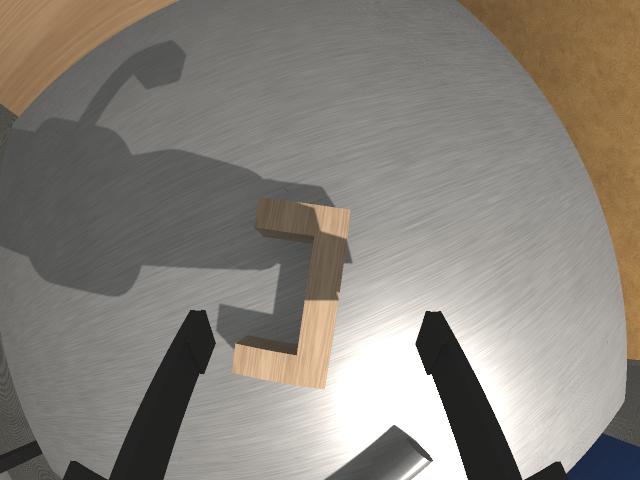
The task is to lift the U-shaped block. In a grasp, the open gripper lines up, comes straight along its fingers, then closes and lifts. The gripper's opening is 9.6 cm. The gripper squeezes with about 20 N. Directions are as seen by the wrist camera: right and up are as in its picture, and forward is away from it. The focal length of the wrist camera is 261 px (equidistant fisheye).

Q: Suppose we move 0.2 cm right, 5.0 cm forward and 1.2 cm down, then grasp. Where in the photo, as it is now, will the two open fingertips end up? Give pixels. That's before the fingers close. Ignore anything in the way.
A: (244, 320) and (393, 320)

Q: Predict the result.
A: A finger hits the U-shaped block on the way in.
